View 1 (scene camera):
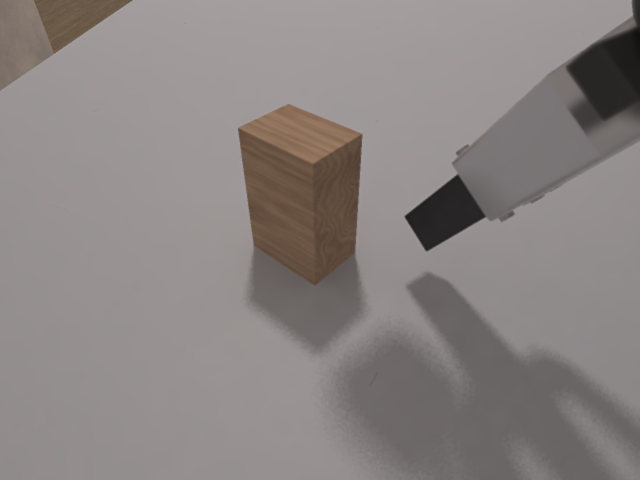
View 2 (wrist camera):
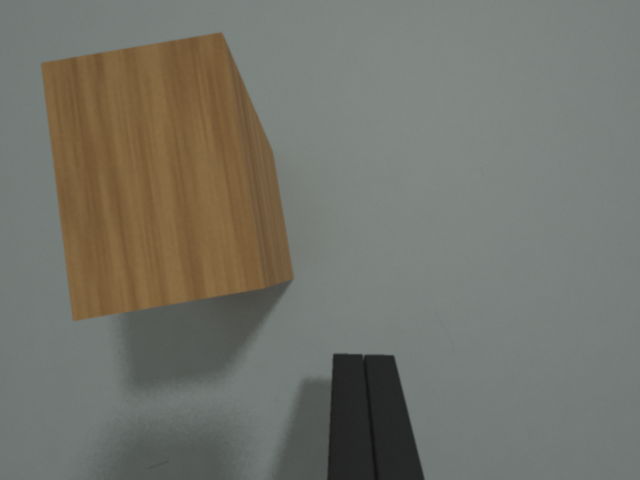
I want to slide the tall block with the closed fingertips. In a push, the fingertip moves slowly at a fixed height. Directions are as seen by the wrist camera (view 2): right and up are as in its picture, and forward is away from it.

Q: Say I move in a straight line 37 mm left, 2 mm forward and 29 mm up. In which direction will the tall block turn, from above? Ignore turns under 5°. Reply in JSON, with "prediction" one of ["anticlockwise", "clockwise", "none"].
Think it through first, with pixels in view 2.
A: The push goes from (361, 380) to (210, 263).
In view 2, it goes mostly left.
The center of mass is at (208, 205). Projected to the push's height, it's at (219, 211).
The push's line passes below the center of mass.
Pushing left, below the center of mass, turns it clockwise.
Answer: {"prediction": "clockwise"}

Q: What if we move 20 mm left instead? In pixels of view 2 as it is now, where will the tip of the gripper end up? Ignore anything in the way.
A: (280, 380)
